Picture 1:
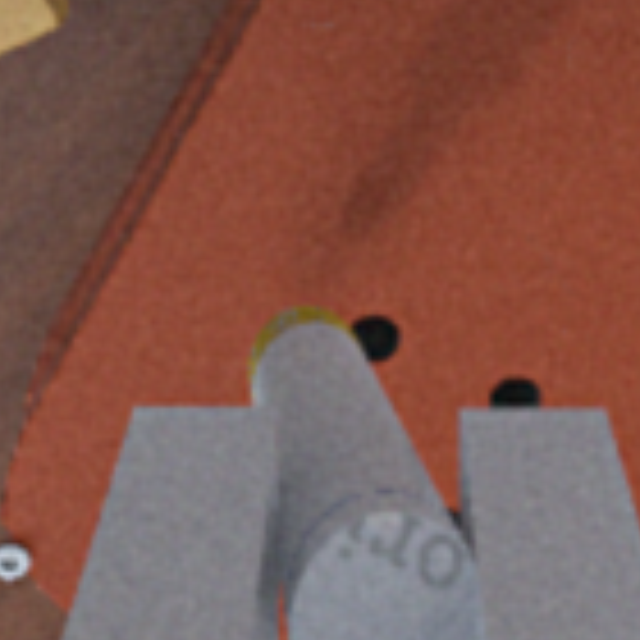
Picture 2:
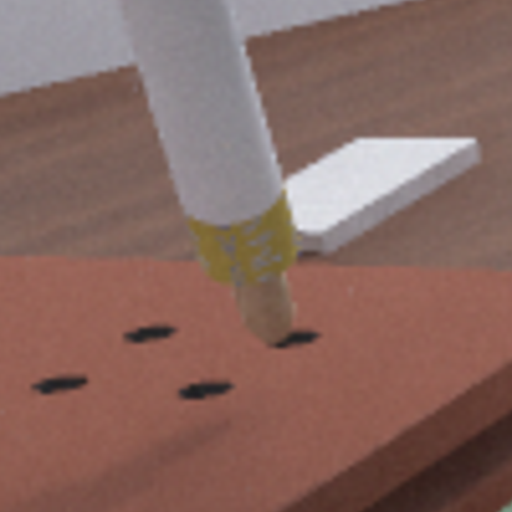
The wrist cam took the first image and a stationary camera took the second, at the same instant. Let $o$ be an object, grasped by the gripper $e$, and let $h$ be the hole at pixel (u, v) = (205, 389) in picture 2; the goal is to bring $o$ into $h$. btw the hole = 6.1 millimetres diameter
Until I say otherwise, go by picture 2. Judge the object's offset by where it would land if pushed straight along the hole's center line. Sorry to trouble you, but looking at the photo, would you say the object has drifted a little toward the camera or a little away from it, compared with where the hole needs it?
toward

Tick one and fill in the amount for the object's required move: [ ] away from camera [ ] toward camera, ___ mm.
Away from camera, 6.5 mm

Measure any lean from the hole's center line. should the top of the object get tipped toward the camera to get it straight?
no

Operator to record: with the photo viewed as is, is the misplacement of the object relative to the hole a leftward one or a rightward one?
Rightward

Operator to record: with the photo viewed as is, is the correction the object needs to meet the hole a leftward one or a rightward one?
Leftward

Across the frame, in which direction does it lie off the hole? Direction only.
right

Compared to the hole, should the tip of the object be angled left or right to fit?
Left.

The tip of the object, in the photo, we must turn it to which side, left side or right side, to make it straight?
left
